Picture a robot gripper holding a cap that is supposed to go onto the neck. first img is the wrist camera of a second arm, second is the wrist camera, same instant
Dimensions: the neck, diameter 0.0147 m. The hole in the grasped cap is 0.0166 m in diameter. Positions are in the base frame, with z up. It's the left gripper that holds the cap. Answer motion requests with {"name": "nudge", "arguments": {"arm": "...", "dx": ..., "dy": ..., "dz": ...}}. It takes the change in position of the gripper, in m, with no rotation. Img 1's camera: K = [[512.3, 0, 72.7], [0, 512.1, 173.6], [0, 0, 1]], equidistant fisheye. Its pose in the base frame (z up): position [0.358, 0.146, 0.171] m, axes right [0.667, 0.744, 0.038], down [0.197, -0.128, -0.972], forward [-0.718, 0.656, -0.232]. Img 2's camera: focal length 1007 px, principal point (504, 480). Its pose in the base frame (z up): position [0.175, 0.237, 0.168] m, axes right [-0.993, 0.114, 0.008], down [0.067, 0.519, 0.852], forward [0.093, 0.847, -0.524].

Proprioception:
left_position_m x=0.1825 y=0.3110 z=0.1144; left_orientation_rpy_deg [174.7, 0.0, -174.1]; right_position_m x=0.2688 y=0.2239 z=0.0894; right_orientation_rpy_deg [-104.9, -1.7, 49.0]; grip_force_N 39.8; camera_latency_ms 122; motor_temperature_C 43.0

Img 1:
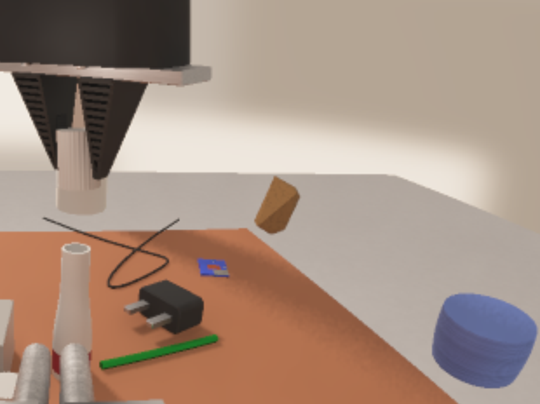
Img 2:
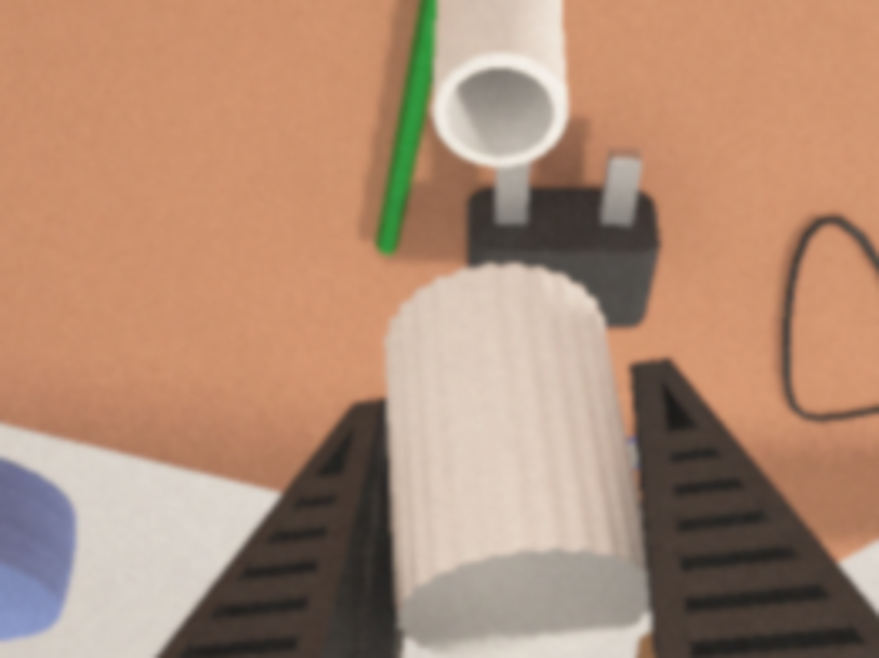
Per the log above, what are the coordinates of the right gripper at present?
x=0.2688 y=0.2239 z=0.0894
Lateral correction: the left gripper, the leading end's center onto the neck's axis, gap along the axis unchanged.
{"name": "nudge", "arguments": {"arm": "left", "dx": -0.0007, "dy": 0.0002, "dz": 0.0000}}
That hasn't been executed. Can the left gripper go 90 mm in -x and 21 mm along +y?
{"name": "nudge", "arguments": {"arm": "left", "dx": -0.0900, "dy": 0.0210, "dz": 0.0000}}
